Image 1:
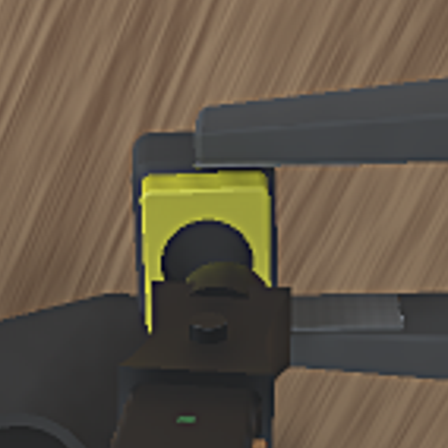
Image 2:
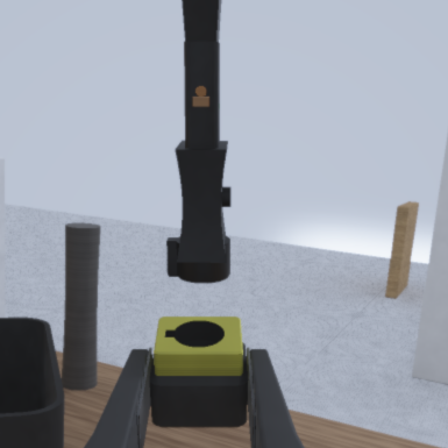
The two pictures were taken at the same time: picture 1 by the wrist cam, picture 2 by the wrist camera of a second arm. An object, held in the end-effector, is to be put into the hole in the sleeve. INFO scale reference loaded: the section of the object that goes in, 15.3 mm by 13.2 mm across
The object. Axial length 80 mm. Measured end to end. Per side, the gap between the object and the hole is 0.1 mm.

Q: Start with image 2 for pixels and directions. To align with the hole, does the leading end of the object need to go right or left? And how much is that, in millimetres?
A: left, 1.3 mm

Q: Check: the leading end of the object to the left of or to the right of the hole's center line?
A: right

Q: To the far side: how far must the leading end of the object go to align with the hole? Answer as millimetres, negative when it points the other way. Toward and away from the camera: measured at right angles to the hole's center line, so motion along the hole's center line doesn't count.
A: +2.2

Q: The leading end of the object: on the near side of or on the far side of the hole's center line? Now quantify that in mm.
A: near side, 2.2 mm

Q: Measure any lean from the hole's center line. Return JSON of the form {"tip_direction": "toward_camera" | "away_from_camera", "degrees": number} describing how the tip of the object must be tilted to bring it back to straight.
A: {"tip_direction": "away_from_camera", "degrees": 8.5}

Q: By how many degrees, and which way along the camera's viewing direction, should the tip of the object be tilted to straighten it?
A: 8.5° away from the camera

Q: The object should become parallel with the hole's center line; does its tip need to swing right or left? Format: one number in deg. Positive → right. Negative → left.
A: +0.4

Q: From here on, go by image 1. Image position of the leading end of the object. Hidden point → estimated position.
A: (226, 305)

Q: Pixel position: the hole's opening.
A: (207, 263)

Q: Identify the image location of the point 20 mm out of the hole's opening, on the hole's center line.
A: (210, 320)

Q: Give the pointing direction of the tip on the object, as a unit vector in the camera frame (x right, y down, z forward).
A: [0.13, -0.44, 0.89]

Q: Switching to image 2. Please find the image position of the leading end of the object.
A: (203, 275)

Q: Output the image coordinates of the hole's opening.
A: (199, 333)

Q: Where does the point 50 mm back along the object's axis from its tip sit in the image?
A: (202, 60)

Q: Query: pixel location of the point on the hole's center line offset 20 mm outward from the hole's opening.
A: (198, 264)

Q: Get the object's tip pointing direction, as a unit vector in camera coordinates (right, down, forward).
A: [0.00, 0.95, 0.31]

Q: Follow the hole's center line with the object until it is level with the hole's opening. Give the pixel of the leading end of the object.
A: (204, 337)

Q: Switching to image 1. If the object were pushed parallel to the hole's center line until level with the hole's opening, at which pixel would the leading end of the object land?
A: (222, 254)
